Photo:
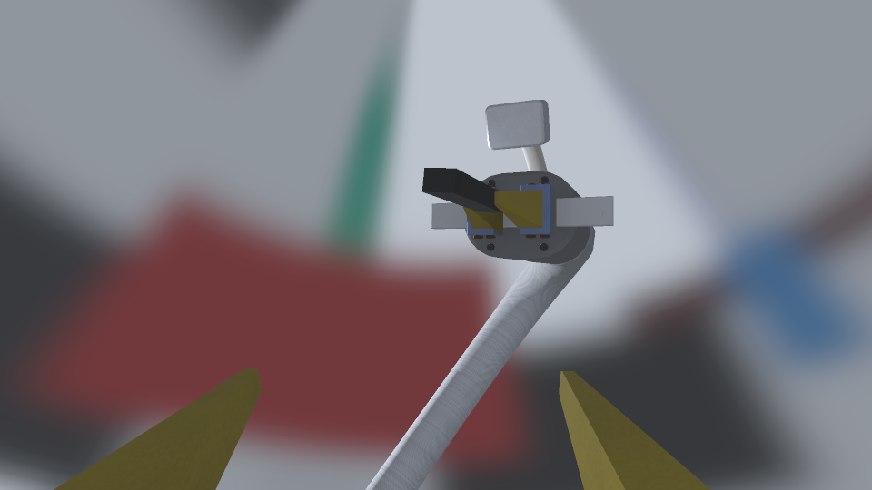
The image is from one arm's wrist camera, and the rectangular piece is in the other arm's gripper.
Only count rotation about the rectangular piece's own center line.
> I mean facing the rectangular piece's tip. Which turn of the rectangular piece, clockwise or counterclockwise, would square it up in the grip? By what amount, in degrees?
counterclockwise, 5°
